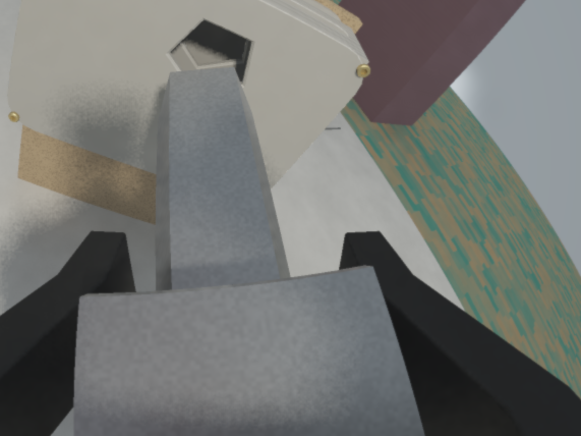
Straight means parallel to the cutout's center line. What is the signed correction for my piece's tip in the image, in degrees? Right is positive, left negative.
7.2°
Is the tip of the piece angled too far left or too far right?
Too far left
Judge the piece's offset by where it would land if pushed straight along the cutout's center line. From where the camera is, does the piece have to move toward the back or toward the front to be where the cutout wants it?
front
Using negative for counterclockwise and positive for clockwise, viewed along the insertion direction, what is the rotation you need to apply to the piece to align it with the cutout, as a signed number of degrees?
+27.6°
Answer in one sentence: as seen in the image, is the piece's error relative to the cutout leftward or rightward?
Its error is leftward.
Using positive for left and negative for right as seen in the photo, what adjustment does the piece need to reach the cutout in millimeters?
-1.3 mm
